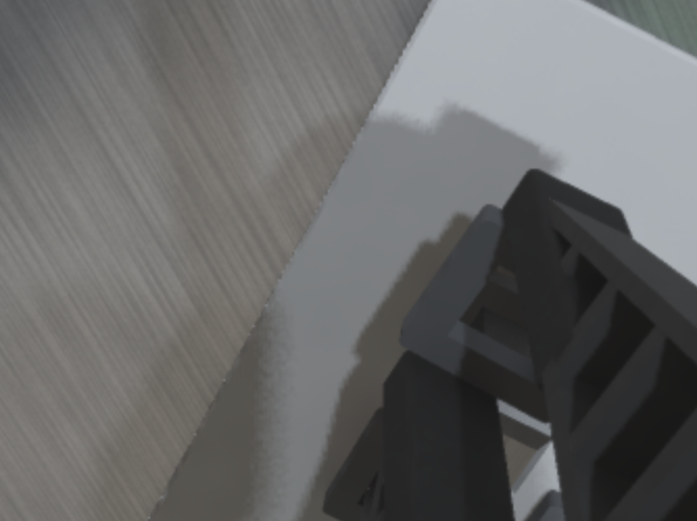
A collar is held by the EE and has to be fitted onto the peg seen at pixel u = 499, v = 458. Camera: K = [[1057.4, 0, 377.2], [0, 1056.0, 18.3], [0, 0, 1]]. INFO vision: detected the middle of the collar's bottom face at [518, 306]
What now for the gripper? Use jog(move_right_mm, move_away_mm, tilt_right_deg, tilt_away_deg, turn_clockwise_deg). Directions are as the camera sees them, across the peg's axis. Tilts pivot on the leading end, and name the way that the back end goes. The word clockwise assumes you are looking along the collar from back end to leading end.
jog(-3.3, 31.0, 4, -3, -2)
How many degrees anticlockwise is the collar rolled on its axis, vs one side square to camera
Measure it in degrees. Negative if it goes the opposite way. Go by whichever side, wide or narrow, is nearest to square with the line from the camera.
-28
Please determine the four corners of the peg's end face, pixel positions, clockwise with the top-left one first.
[488, 427], [537, 450], [510, 488], [462, 465]
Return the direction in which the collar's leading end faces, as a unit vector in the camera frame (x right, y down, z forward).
[0.17, -0.37, 0.91]
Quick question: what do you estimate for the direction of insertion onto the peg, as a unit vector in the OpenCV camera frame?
[0.10, -0.32, 0.94]
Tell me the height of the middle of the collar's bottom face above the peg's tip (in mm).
5 mm
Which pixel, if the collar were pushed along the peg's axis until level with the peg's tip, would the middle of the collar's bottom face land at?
[518, 284]
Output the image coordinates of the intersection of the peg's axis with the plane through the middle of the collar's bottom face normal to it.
[499, 484]
